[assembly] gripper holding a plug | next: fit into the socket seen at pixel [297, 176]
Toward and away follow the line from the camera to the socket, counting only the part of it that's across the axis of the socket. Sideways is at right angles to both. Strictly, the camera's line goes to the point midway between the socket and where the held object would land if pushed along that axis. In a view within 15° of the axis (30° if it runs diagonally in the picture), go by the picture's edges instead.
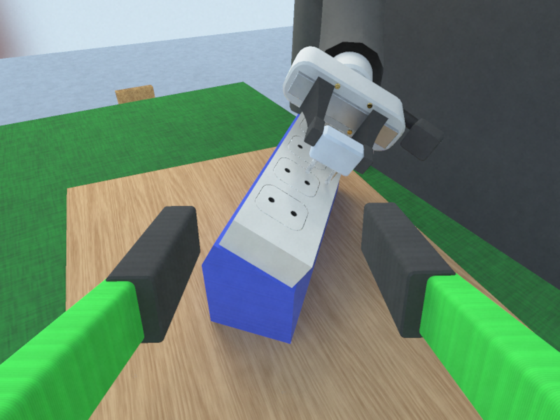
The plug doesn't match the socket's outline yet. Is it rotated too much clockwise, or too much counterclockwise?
It's rotated too much counterclockwise.

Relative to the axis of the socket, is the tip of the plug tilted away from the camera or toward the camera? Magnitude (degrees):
away, 0.2 degrees

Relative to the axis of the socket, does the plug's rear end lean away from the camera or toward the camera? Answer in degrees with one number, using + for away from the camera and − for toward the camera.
-0.2

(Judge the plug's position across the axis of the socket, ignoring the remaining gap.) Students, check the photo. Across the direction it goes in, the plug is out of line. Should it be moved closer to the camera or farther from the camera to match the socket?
Closer

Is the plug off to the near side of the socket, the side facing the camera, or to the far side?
far

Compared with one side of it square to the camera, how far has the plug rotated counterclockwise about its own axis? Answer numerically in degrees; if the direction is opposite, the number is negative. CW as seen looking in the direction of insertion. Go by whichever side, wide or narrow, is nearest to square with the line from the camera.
15.2
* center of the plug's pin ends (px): (316, 177)
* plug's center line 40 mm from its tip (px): (343, 142)
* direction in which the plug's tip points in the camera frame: [-0.45, 0.61, 0.65]
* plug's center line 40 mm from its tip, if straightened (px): (343, 142)
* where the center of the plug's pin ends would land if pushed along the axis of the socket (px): (315, 178)
